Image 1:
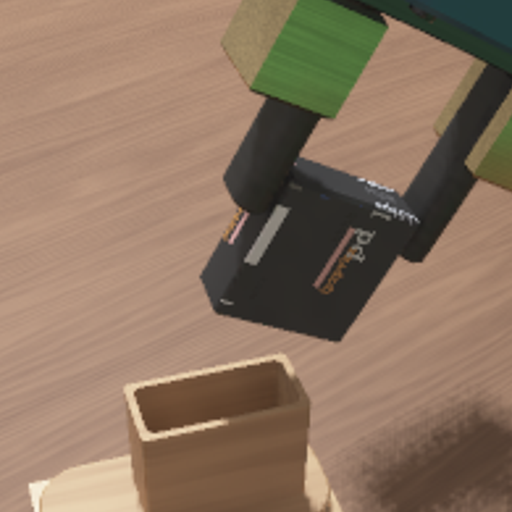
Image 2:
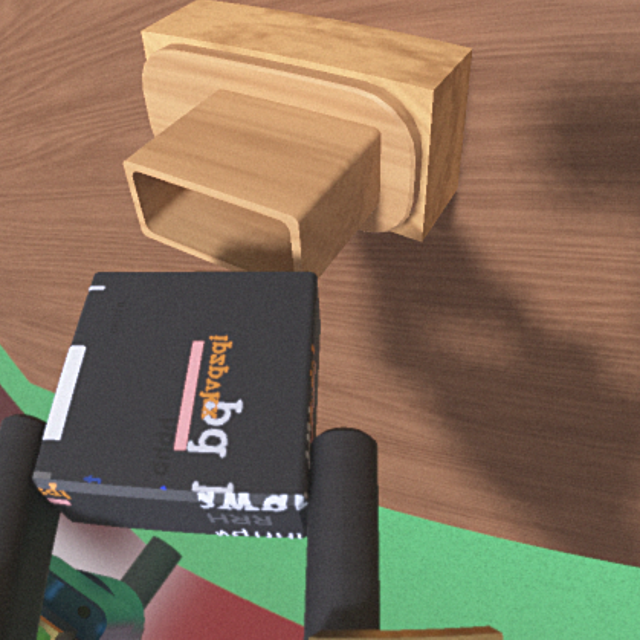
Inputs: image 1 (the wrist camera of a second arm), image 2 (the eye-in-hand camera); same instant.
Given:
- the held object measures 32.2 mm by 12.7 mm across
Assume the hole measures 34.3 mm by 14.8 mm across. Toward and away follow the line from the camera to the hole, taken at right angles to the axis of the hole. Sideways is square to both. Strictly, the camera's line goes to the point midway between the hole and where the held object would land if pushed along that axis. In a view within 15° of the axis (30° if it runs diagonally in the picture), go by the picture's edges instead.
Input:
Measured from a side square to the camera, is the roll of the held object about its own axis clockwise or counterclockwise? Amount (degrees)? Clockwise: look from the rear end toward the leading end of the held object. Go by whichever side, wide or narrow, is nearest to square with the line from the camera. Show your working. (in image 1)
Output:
Across its leading end, its midline runs from (208, 296) to (326, 326)
Square to the camera, that would run from (209, 273) to (330, 350)
So it's rolled about 36° counterclockwise
=> 36 deg counterclockwise
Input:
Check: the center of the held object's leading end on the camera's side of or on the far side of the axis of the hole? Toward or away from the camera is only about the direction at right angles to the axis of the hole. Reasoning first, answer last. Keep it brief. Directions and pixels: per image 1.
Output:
Image 1: leading end at (269, 312), hole at (216, 395)
Image 2: leading end at (208, 296), hole at (209, 227)
Let g be the gap along the axis, d the offset away from image 1's camera, and s the offset to the right in image 1
s ≈ 11.3 mm
In image 1 it looks 17.4 mm out along the axis: 0.73 g + 0.68 d - 0.02 s = 17.4
In image 2 it looks 7.1 mm out along the axis: 0.84 g - 0.5 d - 0.21 s = 7.1
Solving: g = 16.3 mm, d = 8.4 mm
=> Far side
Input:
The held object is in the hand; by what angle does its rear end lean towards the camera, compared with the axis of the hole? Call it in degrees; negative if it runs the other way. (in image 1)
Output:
-6
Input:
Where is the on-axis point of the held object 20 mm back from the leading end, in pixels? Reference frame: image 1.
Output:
(316, 238)
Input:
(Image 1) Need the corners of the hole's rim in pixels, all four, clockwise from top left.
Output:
(131, 389), (280, 358), (302, 401), (147, 434)
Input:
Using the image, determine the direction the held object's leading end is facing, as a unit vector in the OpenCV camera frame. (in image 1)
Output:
[-0.43, 0.74, 0.51]
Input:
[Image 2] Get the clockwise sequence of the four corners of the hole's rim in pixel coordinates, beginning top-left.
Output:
(130, 169), (289, 223), (296, 290), (147, 230)
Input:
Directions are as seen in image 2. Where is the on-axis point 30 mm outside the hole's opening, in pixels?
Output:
(93, 345)
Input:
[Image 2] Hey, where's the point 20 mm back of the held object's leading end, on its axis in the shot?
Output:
(186, 417)
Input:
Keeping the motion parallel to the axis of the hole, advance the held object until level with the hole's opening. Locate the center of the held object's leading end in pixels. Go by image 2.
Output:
(270, 230)
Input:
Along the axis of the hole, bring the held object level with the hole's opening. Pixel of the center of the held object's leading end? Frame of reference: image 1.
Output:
(268, 370)
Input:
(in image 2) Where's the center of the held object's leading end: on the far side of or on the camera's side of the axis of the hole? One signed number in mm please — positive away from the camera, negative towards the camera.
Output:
-11.8
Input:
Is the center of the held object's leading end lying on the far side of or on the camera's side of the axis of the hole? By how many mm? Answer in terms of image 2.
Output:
11.8 mm to the camera's side
